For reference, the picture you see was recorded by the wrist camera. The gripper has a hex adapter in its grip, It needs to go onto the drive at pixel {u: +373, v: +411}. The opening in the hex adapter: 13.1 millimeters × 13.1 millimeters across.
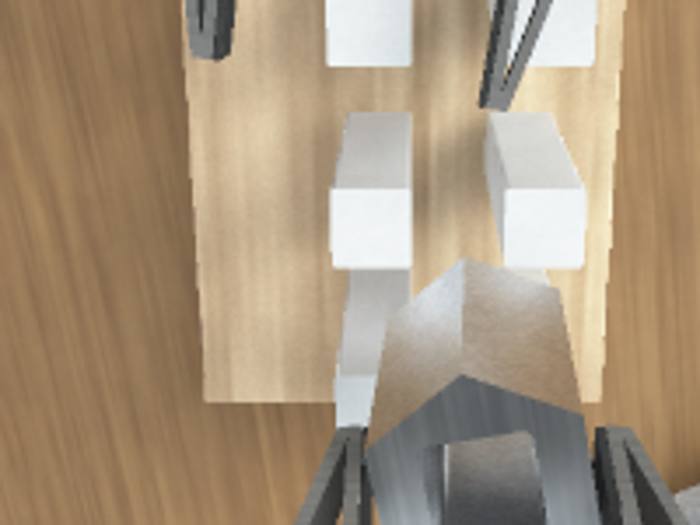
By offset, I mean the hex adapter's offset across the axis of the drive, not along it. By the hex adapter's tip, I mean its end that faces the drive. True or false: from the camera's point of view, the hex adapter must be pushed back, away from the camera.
True
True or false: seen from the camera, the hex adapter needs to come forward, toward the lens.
False
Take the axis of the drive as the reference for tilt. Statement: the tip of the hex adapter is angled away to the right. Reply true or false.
true
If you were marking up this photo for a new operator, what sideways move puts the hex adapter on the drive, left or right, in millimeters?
Left, 17.0 mm
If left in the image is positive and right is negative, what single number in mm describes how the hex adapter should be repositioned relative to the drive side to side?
+17.0 mm
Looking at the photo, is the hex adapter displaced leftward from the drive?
No
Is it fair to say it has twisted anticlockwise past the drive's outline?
Yes
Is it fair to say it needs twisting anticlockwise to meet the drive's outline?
No
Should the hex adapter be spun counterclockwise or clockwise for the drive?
Clockwise
